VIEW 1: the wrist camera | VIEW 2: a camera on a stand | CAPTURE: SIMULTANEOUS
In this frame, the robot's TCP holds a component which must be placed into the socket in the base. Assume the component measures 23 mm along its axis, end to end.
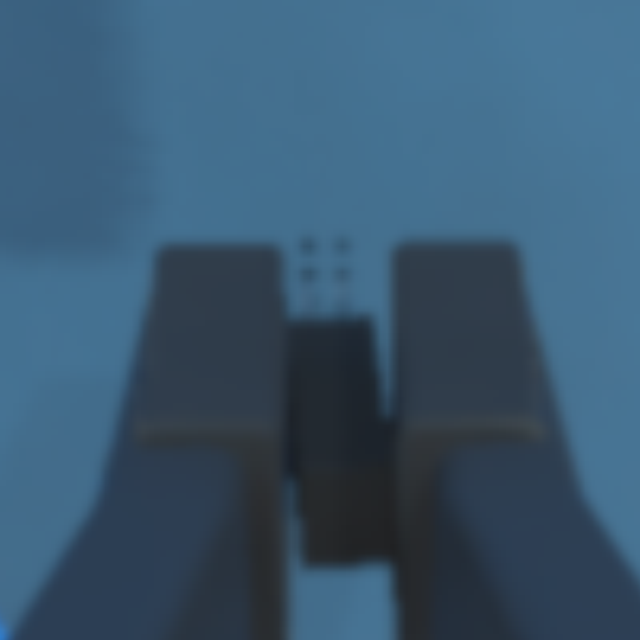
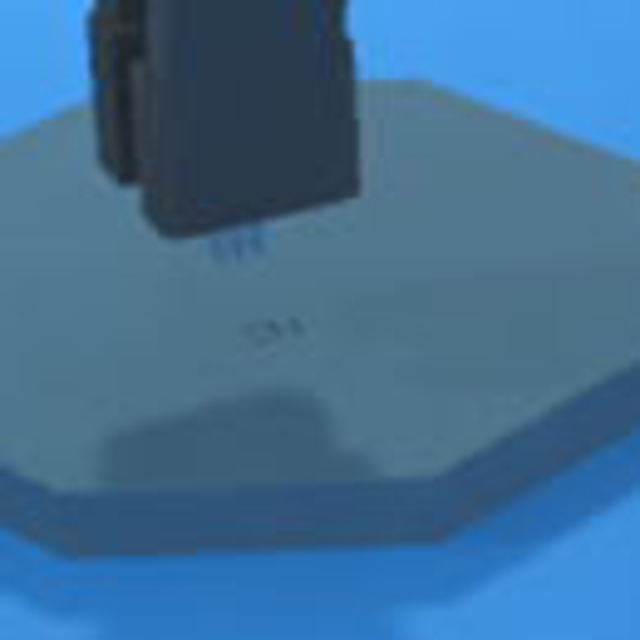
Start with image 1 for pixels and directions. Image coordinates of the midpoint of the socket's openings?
(325, 275)
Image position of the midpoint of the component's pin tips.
(324, 314)
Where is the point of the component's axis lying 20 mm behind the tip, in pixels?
(344, 493)
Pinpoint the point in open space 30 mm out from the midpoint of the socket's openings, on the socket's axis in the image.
(325, 533)
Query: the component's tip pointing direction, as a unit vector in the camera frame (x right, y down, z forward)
[-0.07, -0.51, 0.86]
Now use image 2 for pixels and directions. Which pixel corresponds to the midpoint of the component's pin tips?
(238, 257)
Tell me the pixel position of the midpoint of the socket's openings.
(273, 329)
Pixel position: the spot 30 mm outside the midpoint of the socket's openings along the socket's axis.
(259, 103)
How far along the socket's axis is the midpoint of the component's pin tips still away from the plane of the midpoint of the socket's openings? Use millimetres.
11 mm
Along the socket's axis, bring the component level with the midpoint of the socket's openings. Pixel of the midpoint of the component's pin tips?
(243, 336)
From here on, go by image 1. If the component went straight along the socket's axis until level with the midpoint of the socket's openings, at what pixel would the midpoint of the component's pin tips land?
(324, 232)
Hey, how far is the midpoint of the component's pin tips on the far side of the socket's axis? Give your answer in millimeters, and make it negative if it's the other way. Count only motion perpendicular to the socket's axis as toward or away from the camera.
-4
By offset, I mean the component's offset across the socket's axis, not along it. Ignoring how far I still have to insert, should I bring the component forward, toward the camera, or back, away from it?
I should bring it back.
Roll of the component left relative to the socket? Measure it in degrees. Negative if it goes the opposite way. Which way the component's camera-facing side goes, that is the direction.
0
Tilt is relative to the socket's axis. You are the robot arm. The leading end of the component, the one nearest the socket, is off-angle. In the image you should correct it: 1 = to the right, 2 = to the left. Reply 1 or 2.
1
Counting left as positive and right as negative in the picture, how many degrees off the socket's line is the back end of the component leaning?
-4°
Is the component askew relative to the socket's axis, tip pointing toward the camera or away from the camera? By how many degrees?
0°
